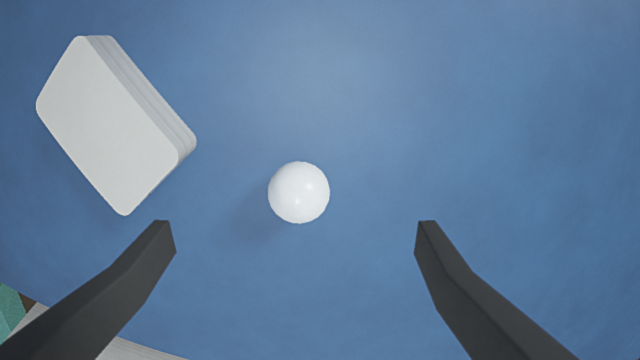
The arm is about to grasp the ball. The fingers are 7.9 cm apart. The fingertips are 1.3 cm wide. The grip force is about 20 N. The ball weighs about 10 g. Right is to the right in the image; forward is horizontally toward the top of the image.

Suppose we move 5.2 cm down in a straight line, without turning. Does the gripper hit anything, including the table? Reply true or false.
false
